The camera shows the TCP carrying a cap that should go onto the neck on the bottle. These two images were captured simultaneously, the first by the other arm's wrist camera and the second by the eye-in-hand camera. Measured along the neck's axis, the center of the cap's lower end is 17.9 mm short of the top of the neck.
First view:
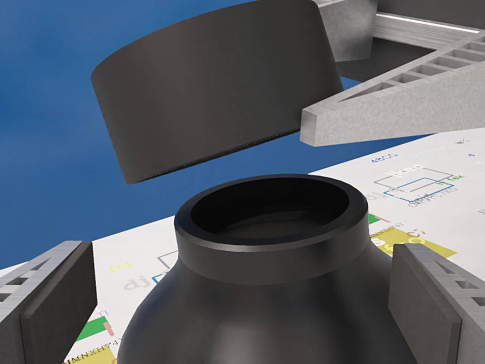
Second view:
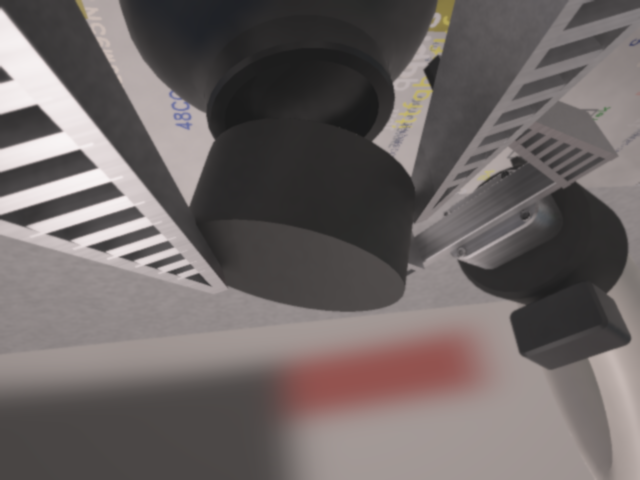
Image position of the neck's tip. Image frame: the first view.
x=268, y=203
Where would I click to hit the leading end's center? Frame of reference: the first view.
x=238, y=150
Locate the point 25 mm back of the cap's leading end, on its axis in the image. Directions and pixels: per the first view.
x=209, y=58
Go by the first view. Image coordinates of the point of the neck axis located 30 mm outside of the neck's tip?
x=258, y=98
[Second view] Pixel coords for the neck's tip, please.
x=303, y=121
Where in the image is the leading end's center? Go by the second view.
x=310, y=188
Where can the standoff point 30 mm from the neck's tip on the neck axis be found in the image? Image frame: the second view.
x=317, y=211
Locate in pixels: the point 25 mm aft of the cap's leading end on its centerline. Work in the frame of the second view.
x=292, y=266
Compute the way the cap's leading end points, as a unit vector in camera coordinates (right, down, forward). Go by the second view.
[0.19, -0.89, 0.41]
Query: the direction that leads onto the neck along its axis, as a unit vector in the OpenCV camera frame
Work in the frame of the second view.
[-0.15, -0.90, 0.40]
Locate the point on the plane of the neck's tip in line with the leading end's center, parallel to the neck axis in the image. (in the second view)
x=302, y=138
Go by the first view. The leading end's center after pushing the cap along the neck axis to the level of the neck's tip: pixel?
x=245, y=212
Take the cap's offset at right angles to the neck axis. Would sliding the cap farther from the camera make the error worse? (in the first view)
No
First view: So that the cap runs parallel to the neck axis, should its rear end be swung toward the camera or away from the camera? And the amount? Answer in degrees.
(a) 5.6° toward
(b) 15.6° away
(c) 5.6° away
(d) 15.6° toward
d
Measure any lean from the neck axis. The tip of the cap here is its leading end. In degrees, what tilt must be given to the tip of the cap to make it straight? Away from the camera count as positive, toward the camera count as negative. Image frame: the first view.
+15.6°
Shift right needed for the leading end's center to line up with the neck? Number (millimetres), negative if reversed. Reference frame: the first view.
6.7
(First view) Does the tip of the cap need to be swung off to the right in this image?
No.
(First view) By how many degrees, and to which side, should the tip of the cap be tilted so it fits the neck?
11.5° to the left
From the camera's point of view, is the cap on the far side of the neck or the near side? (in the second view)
The far side
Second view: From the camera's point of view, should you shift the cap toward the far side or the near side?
The near side
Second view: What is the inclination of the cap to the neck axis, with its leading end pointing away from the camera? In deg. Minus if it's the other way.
2.1
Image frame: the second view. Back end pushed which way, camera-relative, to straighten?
Away from the camera.
